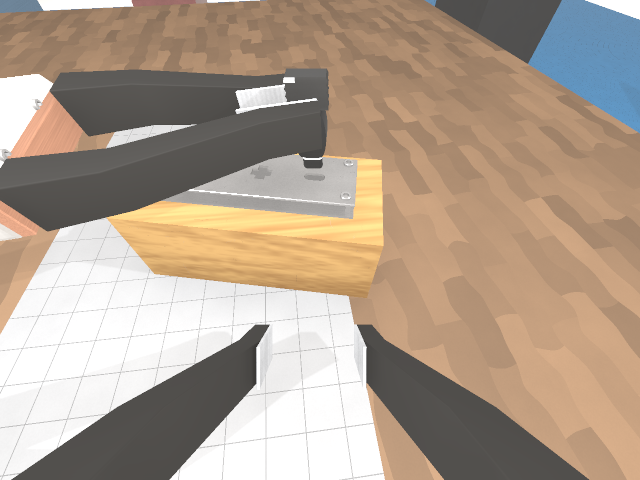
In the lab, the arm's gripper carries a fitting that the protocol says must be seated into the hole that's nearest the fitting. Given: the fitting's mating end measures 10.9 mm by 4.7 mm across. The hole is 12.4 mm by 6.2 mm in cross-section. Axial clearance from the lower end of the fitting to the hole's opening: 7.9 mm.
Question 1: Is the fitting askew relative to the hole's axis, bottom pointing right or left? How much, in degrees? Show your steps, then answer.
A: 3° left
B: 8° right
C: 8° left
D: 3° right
Bottom at (313, 165)
50 mm back along its center line: (305, 76)
If it were straight, that would be at (312, 70)
The difference has a component of 6.8 px left
At about 2.35 px/mm, that's 6.8 / 2.35 = 2.9 mm
Its top leans asin(2.9 / 50) = 3° that way, so its bottom points right
=> D
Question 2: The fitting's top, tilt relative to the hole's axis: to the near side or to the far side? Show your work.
Bottom at (313, 165)
50 mm back along its center line: (305, 76)
If it were straight, that would be at (312, 70)
The difference has a component of 4.6 px to the near side
At about 1.02 px/mm, that's 4.6 / 1.02 = 4.5 mm
Its top leans asin(4.5 / 50) = 5° that way, so its bottom points to the far side
=> Near side
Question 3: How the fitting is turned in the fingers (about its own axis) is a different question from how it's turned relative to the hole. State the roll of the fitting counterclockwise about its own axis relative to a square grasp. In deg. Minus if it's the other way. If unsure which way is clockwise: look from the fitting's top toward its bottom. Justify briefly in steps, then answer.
Across its bottom, its midline runs from (304, 165) to (322, 165)
Square in the fingers, that would run from (304, 167) to (322, 164)
So it's rolled about 14° clockwise
=> -14
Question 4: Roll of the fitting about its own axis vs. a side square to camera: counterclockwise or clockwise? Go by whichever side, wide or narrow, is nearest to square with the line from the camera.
Clockwise
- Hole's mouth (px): (314, 176)
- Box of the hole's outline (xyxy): [304, 173, 325, 180]
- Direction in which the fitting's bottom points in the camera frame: [0.04, 0.54, 0.84]
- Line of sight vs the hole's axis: 50°
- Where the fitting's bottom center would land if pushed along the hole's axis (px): (313, 176)
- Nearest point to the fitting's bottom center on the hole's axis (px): (314, 165)
